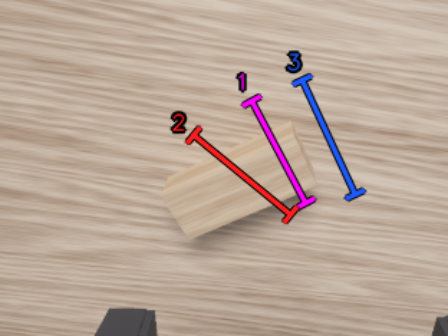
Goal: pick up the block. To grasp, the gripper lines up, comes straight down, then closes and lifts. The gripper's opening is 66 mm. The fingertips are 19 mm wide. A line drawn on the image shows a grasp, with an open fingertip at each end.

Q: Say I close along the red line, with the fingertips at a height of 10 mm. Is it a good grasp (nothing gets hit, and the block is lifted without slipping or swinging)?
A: Yes.
